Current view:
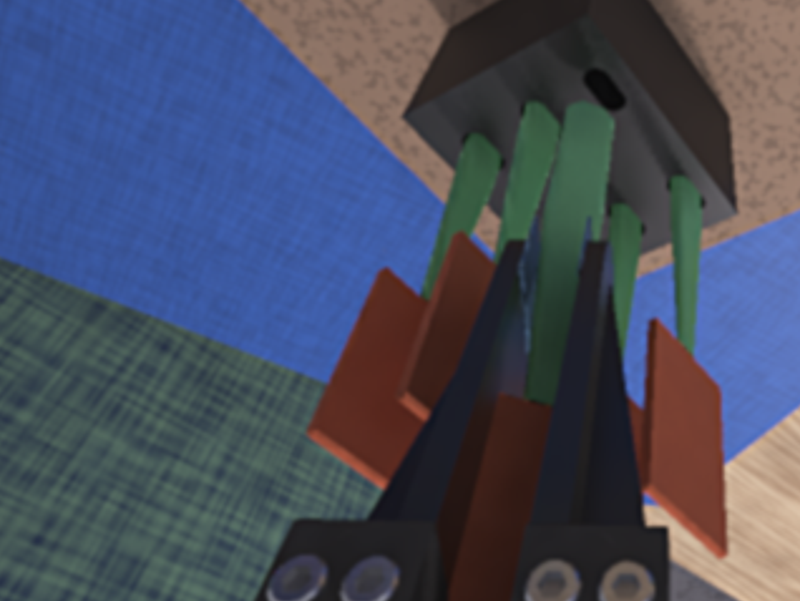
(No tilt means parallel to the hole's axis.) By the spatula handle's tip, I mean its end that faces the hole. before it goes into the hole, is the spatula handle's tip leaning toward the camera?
no
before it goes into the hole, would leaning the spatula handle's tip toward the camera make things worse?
no
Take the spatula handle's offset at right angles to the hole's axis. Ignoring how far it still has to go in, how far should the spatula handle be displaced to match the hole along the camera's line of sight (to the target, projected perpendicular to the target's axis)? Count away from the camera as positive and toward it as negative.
-1.3 mm
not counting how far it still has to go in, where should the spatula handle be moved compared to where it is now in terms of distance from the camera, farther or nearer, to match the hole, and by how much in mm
nearer, 1.3 mm
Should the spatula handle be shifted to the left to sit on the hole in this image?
No
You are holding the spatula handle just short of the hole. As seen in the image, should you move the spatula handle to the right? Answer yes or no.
Yes
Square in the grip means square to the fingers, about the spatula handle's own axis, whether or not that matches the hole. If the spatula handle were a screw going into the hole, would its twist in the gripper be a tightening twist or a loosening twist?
It would be a tightening twist of 25 degrees.
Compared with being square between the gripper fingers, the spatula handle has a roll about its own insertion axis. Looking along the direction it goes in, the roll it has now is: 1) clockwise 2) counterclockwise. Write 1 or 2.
1
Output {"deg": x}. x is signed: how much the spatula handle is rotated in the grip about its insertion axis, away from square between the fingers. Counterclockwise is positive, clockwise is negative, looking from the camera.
{"deg": -25}
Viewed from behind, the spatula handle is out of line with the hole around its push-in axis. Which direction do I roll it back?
Clockwise
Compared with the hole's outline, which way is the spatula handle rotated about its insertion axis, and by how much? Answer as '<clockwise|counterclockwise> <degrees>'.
counterclockwise 34
